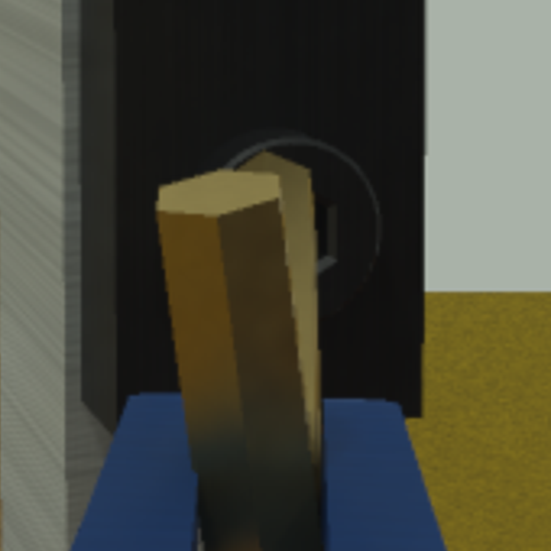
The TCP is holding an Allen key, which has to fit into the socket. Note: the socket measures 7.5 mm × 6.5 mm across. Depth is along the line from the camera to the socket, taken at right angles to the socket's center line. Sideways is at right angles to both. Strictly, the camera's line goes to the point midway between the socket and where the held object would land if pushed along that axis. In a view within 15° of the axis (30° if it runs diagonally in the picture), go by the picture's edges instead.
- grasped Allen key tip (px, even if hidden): (269, 195)
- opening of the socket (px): (290, 235)
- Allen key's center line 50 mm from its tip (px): (262, 501)
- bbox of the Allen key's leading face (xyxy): [231, 157, 307, 233]
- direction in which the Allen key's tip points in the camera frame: [0.03, -0.27, 0.96]
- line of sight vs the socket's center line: 20°
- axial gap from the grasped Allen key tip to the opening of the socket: 12.0 mm
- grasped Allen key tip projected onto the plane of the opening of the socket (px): (224, 168)
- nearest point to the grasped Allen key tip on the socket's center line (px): (339, 265)
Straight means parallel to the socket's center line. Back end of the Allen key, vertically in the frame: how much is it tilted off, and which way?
17°, down
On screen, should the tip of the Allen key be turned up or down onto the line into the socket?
down
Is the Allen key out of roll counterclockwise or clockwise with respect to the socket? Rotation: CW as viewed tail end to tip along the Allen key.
counterclockwise
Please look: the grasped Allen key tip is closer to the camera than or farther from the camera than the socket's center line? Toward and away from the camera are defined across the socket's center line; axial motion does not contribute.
closer
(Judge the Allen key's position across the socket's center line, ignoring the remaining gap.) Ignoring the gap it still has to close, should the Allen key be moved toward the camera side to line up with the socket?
No
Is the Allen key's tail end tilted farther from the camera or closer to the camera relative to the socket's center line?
closer
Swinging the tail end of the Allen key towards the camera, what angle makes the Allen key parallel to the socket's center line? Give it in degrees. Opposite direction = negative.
-10
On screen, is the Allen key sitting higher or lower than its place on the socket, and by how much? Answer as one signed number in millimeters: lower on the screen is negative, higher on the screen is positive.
+1.8 mm
